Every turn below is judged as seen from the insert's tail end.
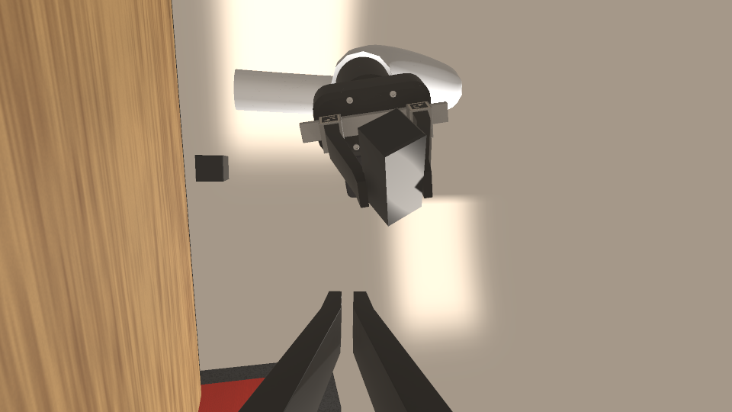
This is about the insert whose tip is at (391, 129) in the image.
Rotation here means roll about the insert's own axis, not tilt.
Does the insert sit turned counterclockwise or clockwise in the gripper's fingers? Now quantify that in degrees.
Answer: Clockwise, 25.4°
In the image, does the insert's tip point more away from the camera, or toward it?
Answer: Toward
